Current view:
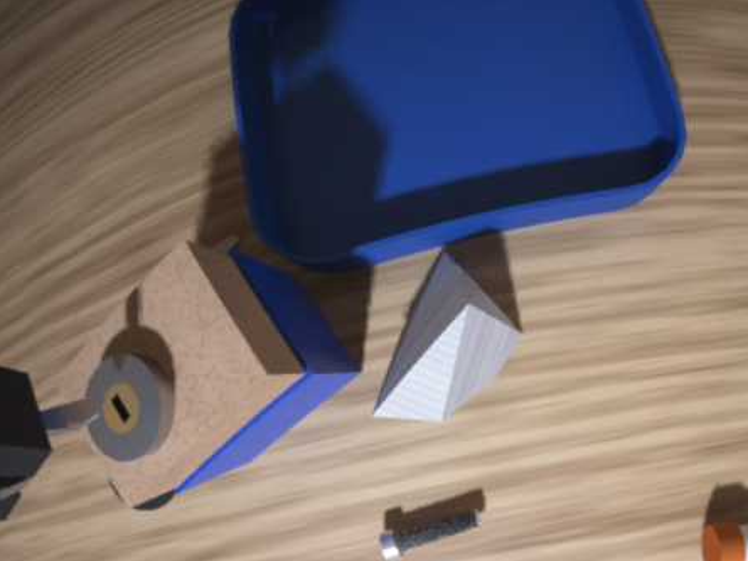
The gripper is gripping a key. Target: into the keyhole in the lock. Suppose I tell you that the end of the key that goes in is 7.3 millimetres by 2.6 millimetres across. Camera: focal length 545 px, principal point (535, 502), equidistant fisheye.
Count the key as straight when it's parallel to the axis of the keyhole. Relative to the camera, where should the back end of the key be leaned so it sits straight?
Toward the camera

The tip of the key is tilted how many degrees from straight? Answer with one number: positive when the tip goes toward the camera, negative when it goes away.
+4.5°

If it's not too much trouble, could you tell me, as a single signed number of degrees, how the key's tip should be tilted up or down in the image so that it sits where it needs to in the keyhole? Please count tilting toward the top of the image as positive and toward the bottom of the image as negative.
-4.6°

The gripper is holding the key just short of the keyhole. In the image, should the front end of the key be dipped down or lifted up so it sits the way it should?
down
